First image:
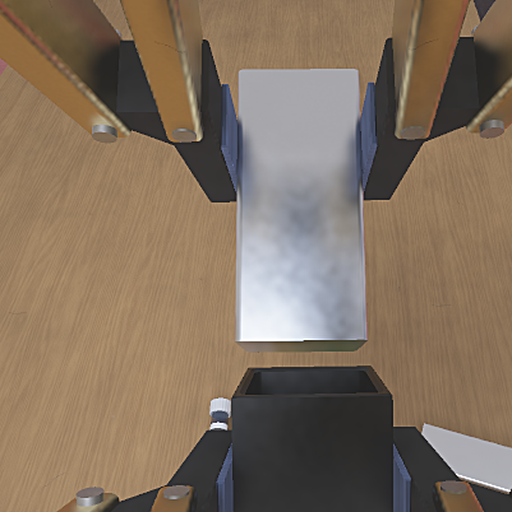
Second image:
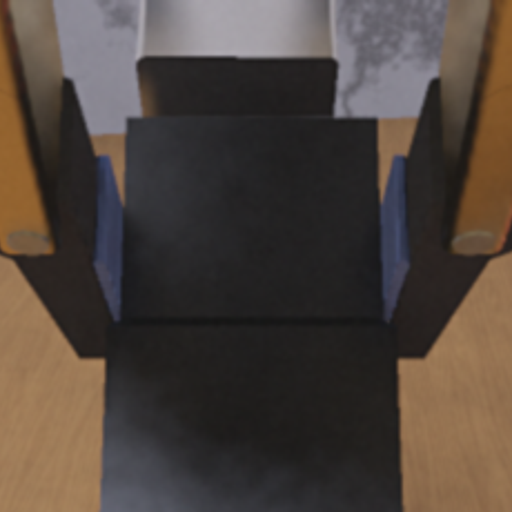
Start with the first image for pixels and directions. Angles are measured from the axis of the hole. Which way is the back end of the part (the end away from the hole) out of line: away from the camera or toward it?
Away from the camera
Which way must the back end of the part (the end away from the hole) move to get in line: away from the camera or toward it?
Toward it
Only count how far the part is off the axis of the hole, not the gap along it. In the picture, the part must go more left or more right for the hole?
More right
